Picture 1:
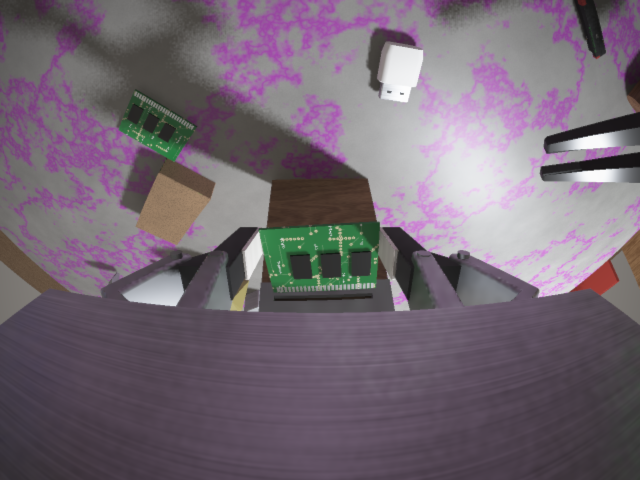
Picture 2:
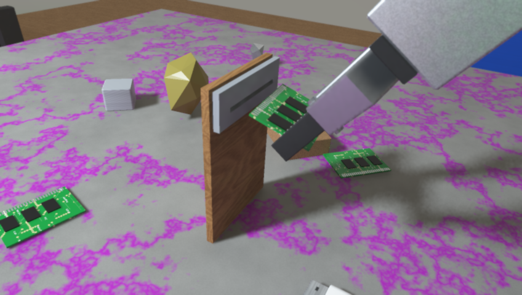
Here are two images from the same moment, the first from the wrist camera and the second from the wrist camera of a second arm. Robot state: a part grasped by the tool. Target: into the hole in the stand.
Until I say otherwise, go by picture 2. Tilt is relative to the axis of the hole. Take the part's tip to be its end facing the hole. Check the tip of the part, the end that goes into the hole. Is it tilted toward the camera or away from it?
Toward the camera
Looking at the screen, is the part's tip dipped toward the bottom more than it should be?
No
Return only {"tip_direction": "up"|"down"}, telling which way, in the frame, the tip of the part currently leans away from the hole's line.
{"tip_direction": "up"}
